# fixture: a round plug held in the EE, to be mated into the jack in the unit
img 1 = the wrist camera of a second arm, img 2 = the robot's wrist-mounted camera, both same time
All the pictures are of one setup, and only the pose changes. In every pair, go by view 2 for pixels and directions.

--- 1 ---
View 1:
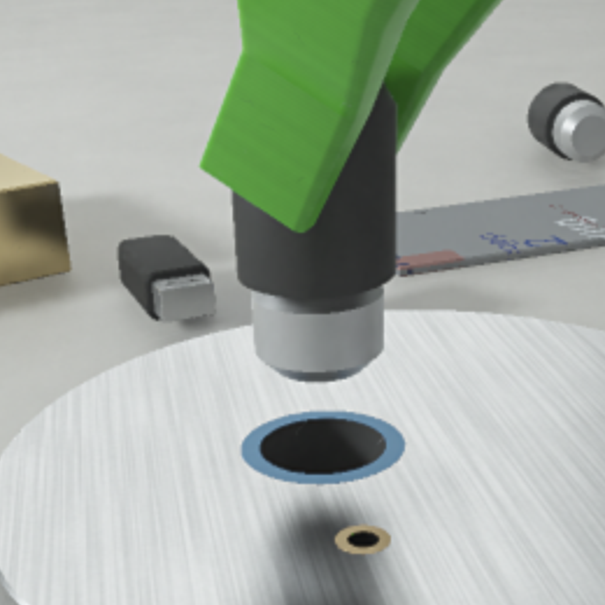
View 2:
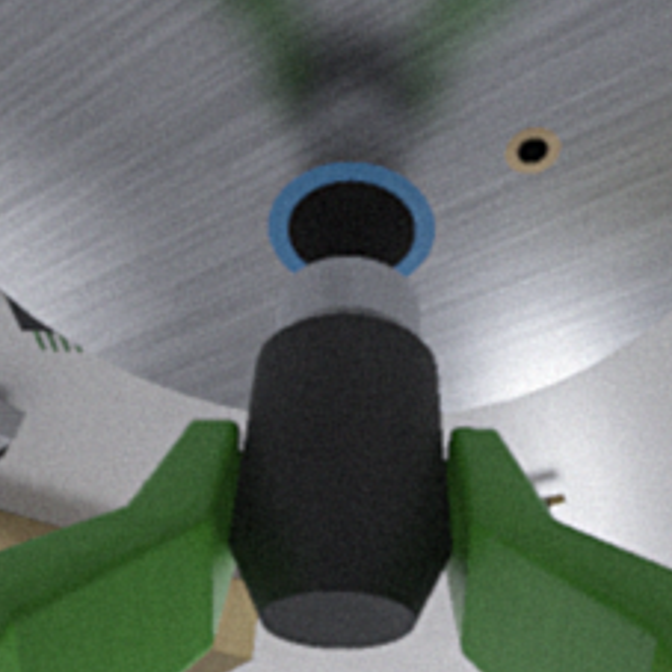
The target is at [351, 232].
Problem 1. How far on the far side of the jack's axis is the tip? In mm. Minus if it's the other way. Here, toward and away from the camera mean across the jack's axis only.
0.0
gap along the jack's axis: 13.1 mm

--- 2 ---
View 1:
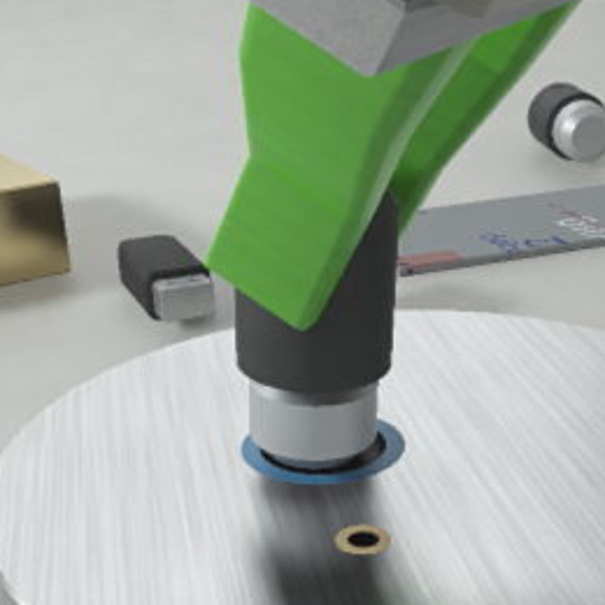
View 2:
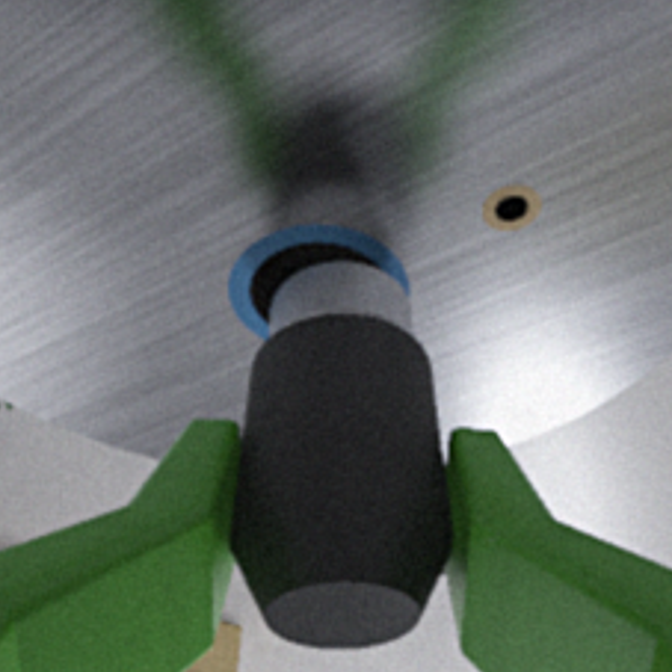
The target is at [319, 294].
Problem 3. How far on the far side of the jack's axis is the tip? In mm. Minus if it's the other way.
+0.4
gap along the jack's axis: 1.1 mm

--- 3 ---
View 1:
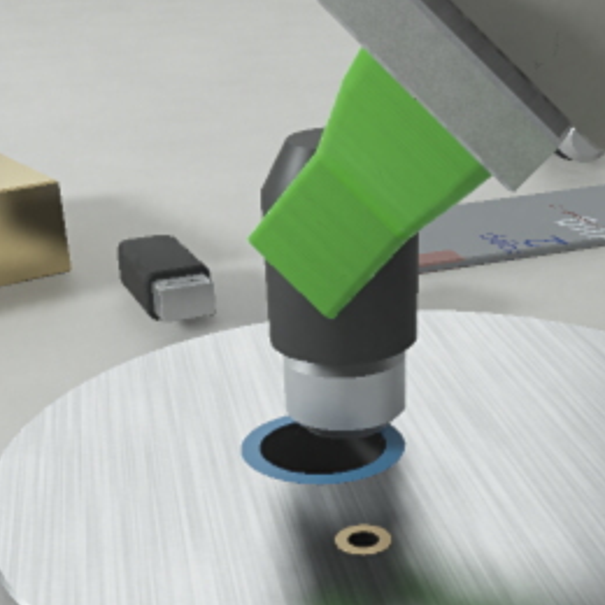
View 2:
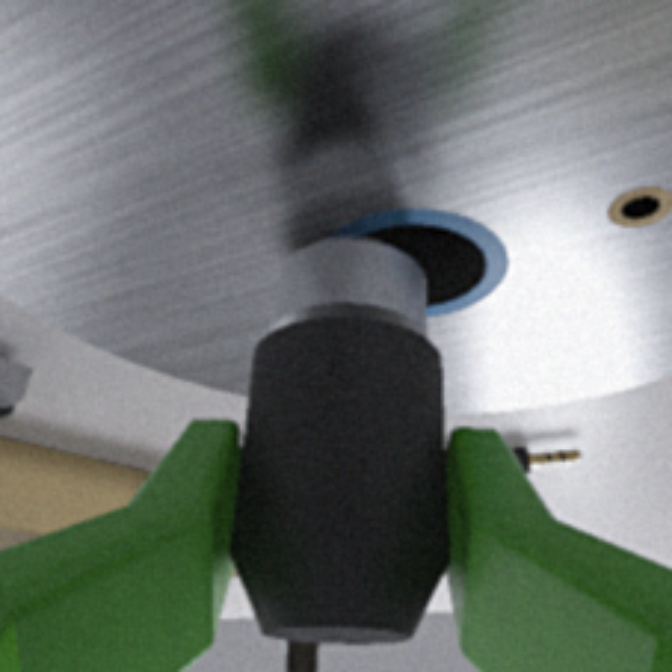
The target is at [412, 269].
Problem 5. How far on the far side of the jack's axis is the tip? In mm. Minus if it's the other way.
-1.5
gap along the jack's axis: 0.7 mm

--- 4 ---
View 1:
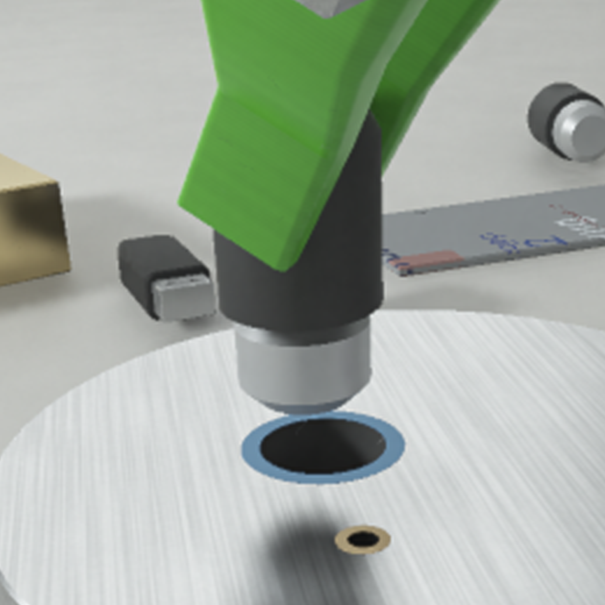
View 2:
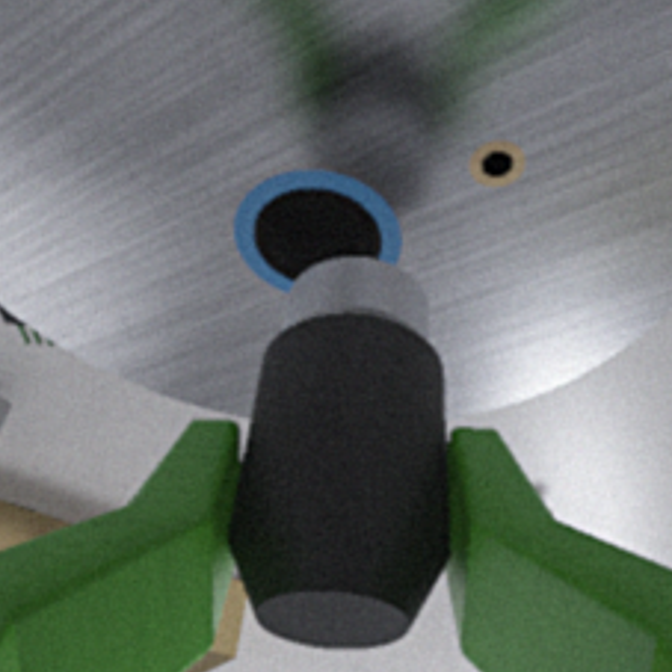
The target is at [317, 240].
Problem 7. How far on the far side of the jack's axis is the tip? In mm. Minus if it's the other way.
-1.2
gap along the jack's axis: 11.3 mm

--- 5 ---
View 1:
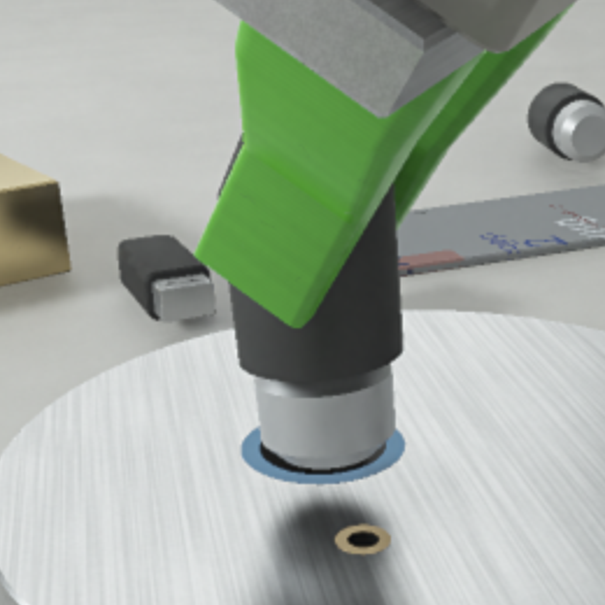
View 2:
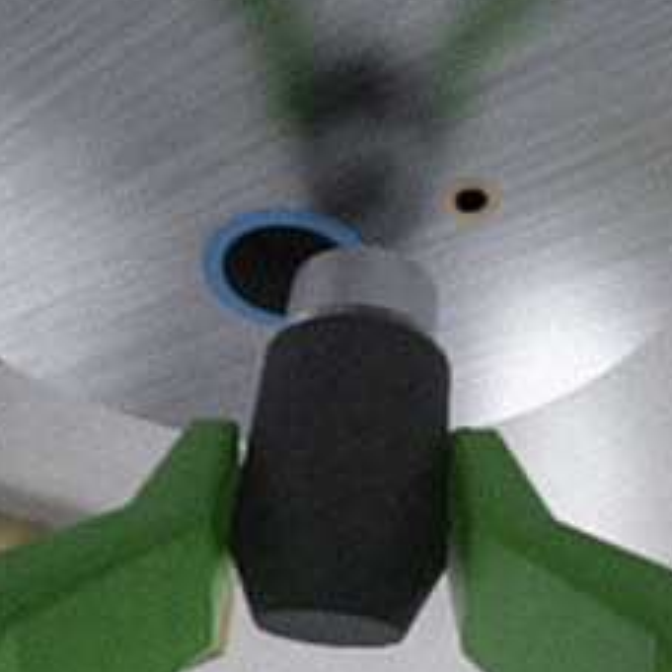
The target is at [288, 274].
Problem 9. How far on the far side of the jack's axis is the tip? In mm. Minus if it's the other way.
-6.7
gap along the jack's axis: 5.6 mm

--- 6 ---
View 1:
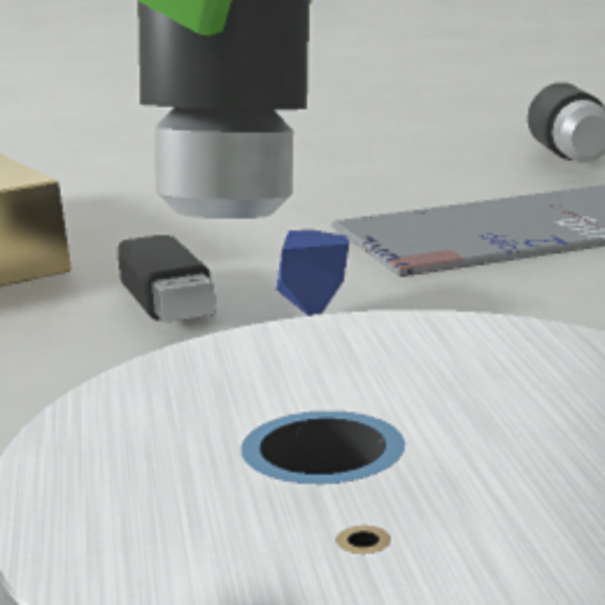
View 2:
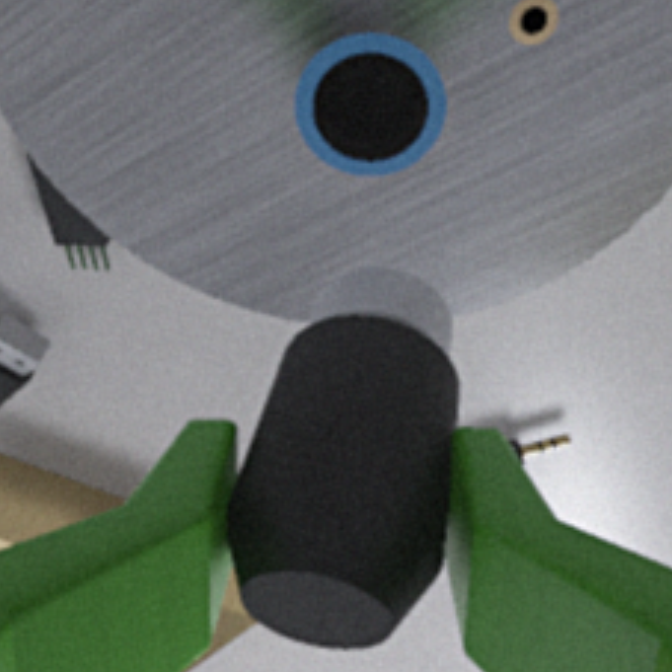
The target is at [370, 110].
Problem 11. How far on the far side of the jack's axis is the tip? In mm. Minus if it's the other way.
+12.5
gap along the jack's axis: 35.2 mm
